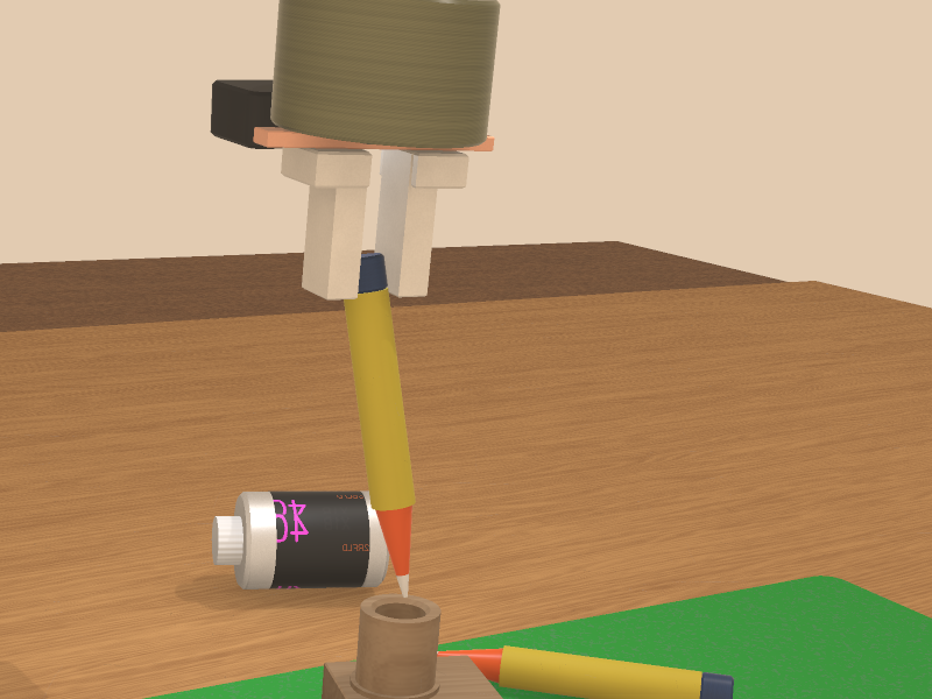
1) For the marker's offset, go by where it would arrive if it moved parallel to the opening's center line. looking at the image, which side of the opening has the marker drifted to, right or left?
right

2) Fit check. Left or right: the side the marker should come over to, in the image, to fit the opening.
Left

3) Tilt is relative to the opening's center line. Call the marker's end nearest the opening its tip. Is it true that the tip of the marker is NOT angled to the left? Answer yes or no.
yes

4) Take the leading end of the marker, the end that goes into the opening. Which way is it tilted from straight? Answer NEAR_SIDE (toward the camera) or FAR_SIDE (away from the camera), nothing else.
NEAR_SIDE

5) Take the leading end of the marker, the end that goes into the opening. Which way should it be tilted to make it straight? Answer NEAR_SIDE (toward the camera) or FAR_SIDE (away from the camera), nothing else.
FAR_SIDE
